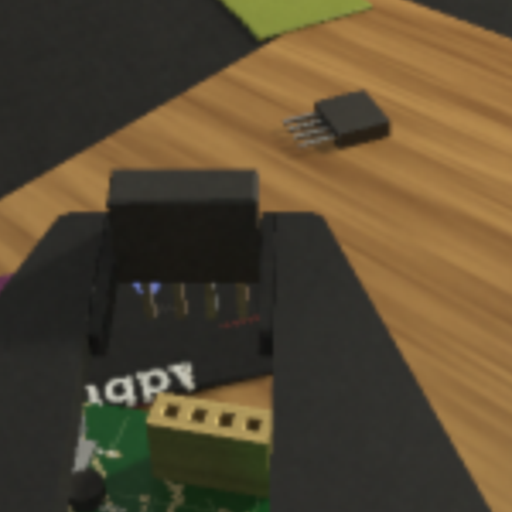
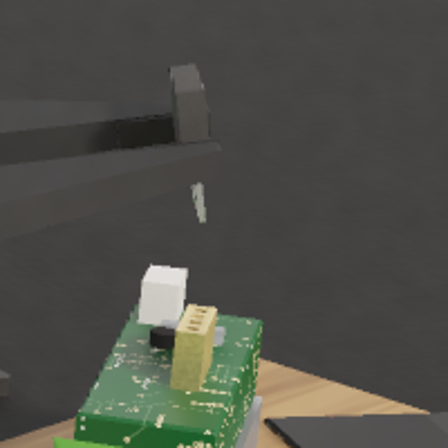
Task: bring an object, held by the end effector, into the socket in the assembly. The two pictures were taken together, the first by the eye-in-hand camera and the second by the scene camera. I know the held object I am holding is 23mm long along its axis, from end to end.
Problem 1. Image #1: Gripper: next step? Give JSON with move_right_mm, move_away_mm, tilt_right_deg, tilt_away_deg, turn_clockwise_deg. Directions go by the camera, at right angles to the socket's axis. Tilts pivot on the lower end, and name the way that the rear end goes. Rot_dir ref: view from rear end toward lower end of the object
{"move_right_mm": 0.5, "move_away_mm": 1.4, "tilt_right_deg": 0, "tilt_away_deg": 12, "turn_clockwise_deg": 13}

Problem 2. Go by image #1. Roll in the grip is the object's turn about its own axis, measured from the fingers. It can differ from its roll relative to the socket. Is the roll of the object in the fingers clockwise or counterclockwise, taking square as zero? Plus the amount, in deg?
counterclockwise, 1 degree
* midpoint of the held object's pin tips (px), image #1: [196, 315]
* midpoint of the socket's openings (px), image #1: [211, 417]
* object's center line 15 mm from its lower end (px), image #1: [188, 232]
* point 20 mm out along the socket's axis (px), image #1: [199, 294]
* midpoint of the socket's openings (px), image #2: [196, 319]
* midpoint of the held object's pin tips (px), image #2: [199, 211]
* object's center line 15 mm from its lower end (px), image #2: [190, 123]
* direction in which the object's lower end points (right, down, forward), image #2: [0.16, 0.91, 0.37]
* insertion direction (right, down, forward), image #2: [-0.04, 0.93, 0.37]
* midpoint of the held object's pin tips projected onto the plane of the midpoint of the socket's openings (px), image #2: [187, 318]
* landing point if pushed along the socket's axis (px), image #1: [207, 427]
